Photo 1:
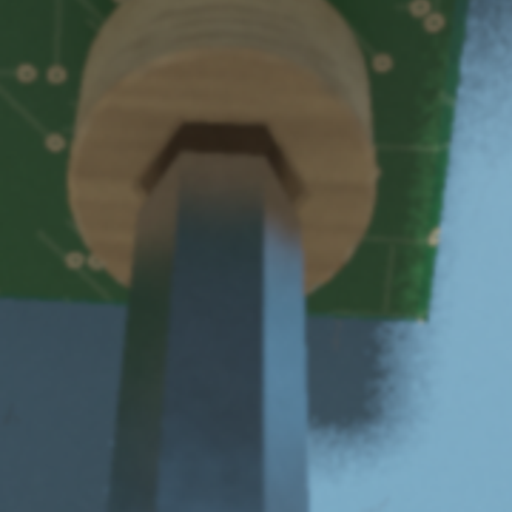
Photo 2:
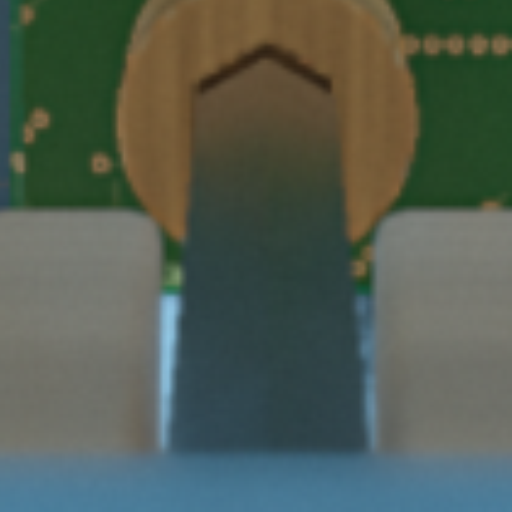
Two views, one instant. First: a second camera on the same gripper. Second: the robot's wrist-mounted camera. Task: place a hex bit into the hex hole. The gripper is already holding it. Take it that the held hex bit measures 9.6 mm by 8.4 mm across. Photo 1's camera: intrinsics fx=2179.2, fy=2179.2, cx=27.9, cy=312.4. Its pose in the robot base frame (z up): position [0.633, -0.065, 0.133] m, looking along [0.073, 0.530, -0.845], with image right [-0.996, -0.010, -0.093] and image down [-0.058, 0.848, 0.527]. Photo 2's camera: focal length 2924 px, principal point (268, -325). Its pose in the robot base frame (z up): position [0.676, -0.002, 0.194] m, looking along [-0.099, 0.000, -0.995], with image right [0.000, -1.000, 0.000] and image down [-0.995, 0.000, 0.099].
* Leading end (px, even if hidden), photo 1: (219, 212)
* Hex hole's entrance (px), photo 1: (220, 189)
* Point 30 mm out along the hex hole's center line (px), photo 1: (209, 486)
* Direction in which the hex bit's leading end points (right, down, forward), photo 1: [0.09, -0.53, 0.85]
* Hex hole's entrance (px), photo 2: (266, 123)
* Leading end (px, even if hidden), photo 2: (266, 134)
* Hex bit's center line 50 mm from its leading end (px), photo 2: (267, 432)
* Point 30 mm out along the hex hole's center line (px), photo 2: (266, 272)
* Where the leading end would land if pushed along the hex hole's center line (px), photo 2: (266, 122)
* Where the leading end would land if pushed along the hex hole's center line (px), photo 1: (219, 189)
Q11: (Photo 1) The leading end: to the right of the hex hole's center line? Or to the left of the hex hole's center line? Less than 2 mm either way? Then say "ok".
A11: ok
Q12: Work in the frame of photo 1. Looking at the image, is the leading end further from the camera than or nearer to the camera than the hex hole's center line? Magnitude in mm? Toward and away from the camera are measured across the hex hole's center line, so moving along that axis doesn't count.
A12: 0.0 mm
